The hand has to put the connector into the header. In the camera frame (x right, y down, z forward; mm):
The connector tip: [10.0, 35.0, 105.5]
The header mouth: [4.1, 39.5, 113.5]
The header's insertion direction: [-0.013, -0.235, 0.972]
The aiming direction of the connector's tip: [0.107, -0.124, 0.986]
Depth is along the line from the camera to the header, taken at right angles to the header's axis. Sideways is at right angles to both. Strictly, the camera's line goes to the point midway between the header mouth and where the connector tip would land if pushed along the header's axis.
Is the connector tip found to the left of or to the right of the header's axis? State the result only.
right
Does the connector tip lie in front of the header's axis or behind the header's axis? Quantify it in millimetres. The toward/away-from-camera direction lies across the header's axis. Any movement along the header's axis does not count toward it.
5.5 mm in front
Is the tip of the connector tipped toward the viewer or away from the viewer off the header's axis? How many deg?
7 deg away
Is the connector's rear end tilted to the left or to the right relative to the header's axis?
left
